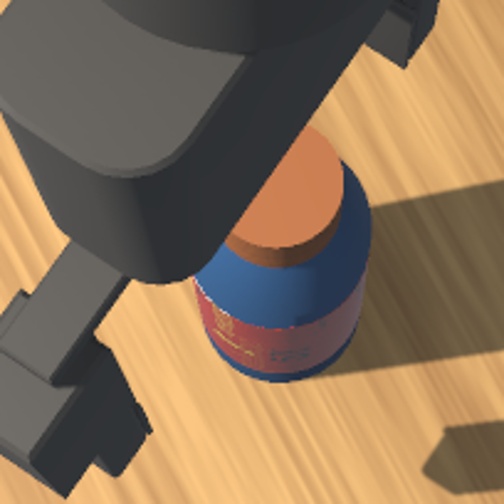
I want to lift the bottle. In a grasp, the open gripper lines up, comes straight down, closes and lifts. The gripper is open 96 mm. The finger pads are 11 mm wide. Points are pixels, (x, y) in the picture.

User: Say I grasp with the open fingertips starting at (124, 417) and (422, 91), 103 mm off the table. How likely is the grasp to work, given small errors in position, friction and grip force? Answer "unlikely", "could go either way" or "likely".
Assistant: could go either way
